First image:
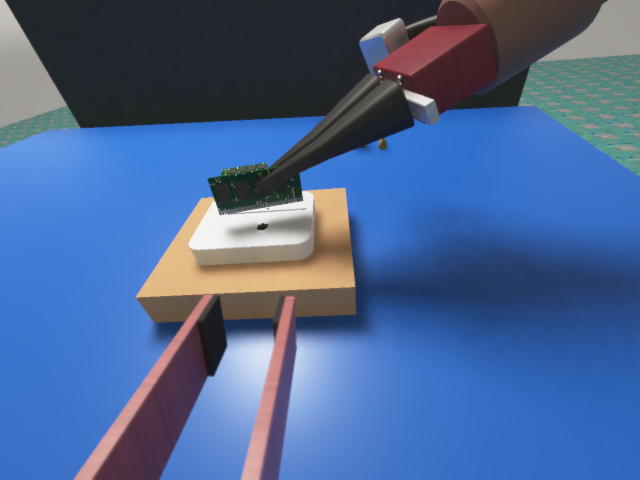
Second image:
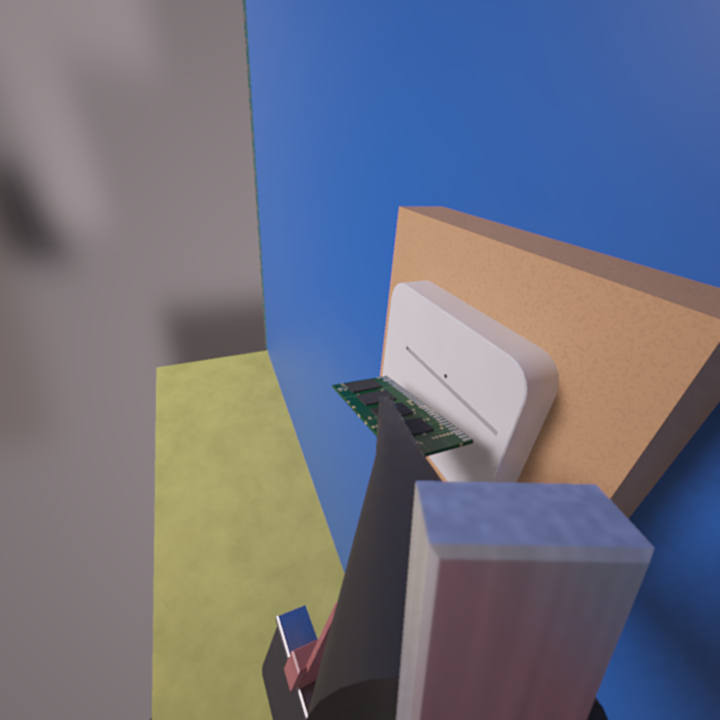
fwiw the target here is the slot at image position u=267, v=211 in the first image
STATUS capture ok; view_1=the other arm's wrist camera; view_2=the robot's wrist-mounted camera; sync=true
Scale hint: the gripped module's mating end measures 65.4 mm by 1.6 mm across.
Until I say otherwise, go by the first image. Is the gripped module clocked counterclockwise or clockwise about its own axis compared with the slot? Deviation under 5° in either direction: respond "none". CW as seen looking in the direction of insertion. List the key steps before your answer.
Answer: Across its leading end, its midline runs from [221, 214] to [301, 200]
Matched to the slot, that would run from [223, 210] to [302, 205]
So it's rolled about 12° counterclockwise
Answer: counterclockwise

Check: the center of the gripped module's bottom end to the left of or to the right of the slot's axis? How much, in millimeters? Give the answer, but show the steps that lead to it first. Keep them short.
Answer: Leading end at [262, 207], slot at [267, 211]
Gap along the axis ≈ 9.2 mm
Pushed straight in, it lands at [264, 217]
Its miss has a component of 3.7 px left
Scale that way ≈ 1.24 px/mm
Offset = 3.7 / 1.24 = 3.0 mm
Answer: left, 3.0 mm

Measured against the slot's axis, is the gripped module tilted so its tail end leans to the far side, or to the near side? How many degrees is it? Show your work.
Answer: Leading end at [262, 207]
30 mm back along its center line: [253, 171]
If it were straight, that would be at [253, 172]
The difference has a component of 0.7 px to the far side
At about 0.57 px/mm, that's 0.7 / 0.57 = 1.2 mm
Its tail end leans asin(1.2 / 30) = 2° that way, so its leading end points to the near side
Answer: far side, 2°

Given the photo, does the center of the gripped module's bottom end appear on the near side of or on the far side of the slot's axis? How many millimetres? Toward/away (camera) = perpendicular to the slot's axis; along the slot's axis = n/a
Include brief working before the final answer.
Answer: The first image: leading end at [262, 207], slot at [267, 211]
The second image: leading end at [422, 403], slot at [444, 383]
Let g be the gap along the axis, d the offset away from the first image's camera, and s the offset to the right in the first image
s ≈ -3.0 mm
In the first image it looks 3.6 mm out along the axis: 0.86 g + 0.52 d = 3.6
In the second image it looks 6.3 mm across the axis (down is positive): -0.9 d + 0.43 s = 6.3
Solving: g = 9.3 mm, d = -8.4 mm
Answer: near side, 8.4 mm
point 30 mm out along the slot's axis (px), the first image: [258, 178]
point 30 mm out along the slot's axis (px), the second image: [383, 397]
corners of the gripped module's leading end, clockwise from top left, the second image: [388, 376], [471, 437], [471, 441], [388, 379]
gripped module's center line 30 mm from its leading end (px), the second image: [361, 416]
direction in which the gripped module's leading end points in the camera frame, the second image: [0.91, -0.13, 0.39]
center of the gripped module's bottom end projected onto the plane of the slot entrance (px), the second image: [439, 398]
